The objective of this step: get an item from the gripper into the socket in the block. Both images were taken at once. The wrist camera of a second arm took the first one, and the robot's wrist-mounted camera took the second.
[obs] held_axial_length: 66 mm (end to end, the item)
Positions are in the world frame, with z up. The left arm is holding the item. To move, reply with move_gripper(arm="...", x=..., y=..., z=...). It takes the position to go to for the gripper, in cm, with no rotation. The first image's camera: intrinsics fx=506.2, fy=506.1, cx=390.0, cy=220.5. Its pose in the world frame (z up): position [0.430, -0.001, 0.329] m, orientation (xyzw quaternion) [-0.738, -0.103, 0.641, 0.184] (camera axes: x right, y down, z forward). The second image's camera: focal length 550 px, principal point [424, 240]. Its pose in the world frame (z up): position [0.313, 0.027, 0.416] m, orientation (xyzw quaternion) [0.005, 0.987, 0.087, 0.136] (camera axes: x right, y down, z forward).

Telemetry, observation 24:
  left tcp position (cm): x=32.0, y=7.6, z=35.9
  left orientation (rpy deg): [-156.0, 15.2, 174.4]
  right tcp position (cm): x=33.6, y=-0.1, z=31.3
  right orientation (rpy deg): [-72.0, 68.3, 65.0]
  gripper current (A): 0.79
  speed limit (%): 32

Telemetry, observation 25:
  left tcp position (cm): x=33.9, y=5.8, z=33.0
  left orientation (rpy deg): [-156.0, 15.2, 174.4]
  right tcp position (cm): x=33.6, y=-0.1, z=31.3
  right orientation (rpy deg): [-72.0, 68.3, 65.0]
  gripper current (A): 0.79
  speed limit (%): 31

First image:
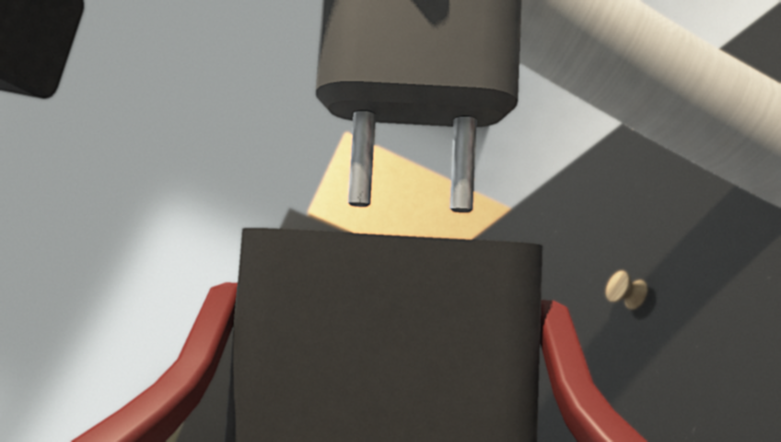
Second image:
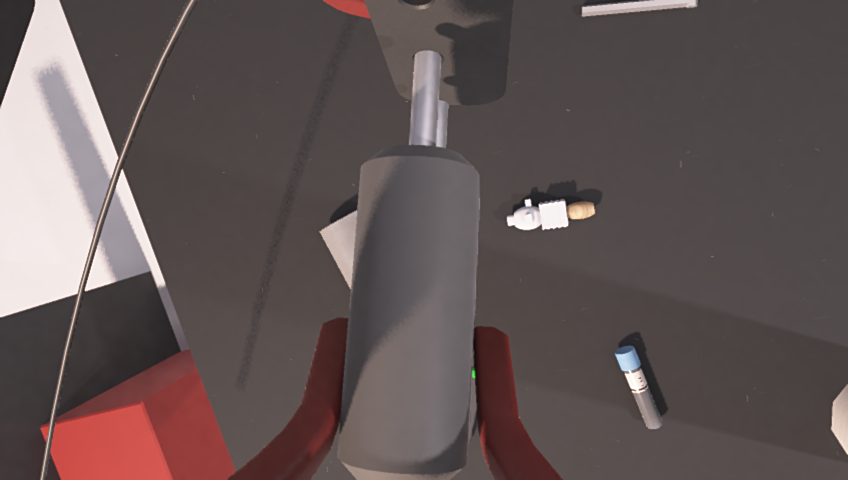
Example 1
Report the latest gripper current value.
0.79 A

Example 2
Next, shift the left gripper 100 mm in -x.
move_gripper(arm="left", x=23.9, y=5.8, z=33.0)
